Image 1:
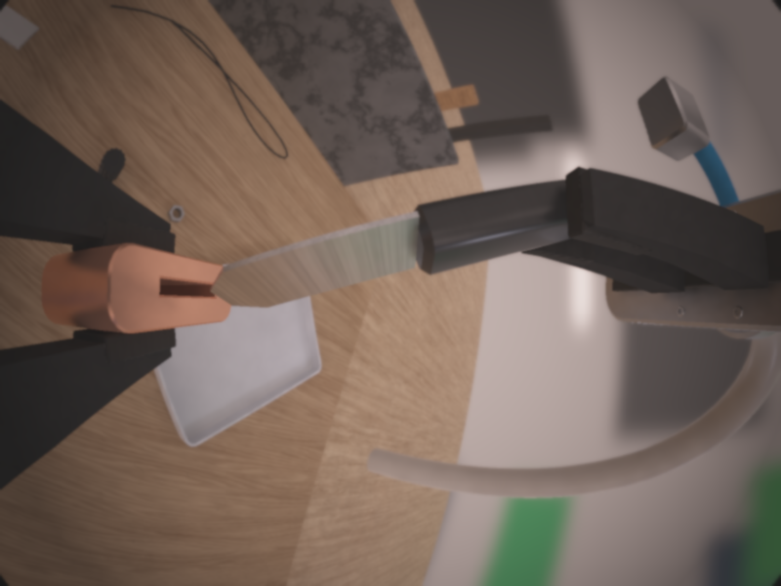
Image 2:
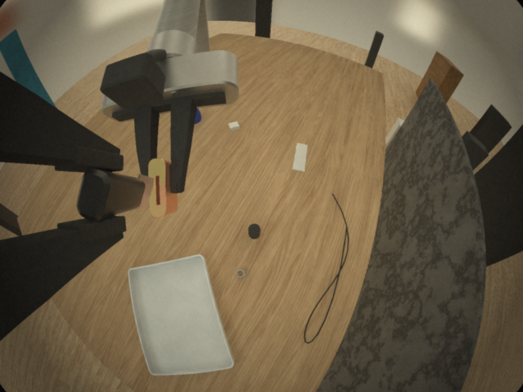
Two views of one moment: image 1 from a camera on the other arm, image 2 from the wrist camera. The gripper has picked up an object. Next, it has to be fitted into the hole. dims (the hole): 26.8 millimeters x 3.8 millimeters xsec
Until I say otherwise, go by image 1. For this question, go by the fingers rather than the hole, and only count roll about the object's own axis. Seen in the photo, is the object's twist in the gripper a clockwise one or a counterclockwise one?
It's a clockwise twist.

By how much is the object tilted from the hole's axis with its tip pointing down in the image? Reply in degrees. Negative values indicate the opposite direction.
15

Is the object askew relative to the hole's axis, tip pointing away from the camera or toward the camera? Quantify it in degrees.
1 degree toward

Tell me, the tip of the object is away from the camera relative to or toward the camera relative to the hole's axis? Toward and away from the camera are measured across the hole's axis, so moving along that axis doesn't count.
away

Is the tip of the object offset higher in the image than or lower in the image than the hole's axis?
lower

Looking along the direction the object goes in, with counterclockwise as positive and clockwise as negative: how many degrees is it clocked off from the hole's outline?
-20°

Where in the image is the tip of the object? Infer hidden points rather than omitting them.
(221, 297)

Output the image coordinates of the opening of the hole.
(191, 288)

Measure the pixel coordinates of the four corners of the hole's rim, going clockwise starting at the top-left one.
(161, 278), (216, 284), (215, 297), (160, 295)

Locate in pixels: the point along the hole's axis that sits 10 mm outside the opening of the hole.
(222, 288)

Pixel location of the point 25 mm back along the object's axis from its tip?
(310, 271)

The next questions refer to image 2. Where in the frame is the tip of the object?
(150, 191)

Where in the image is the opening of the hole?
(157, 190)

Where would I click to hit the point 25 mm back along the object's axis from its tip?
(144, 192)

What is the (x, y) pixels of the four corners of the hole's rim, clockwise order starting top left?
(155, 175), (158, 175), (159, 204), (156, 205)

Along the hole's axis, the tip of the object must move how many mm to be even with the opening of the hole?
9.2 mm

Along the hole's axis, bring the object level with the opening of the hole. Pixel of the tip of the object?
(155, 191)

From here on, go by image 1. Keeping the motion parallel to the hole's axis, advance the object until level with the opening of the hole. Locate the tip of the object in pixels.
(193, 297)
